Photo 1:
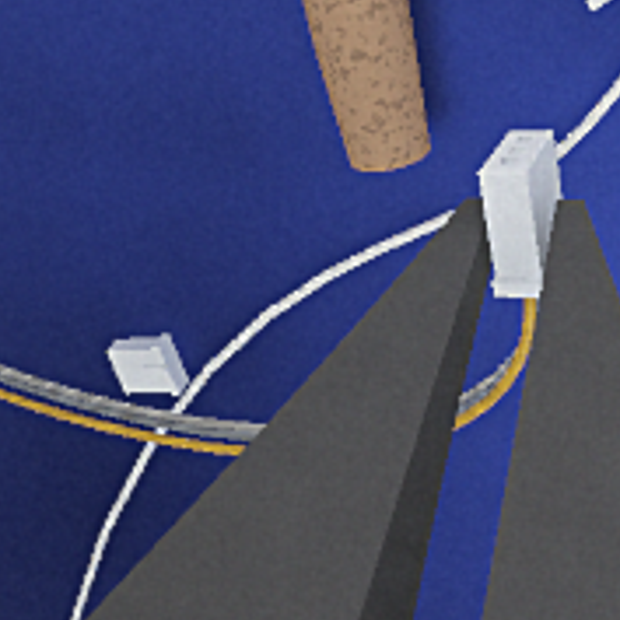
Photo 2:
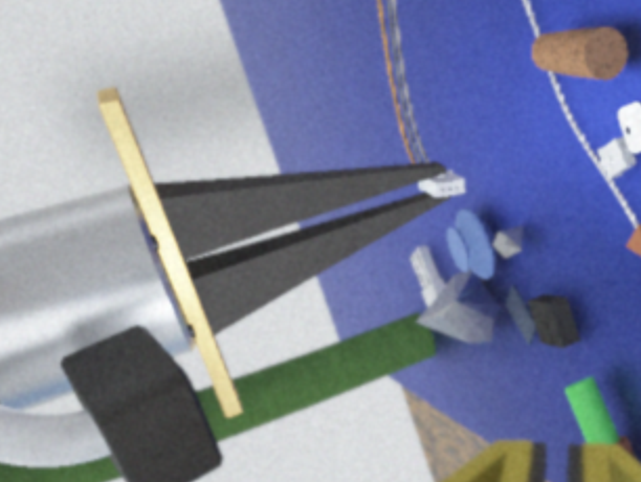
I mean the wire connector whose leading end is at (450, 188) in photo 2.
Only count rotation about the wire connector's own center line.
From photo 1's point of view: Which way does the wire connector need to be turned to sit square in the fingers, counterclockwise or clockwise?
Counterclockwise
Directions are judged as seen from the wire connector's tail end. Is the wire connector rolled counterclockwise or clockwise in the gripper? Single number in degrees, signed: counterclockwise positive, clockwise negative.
10
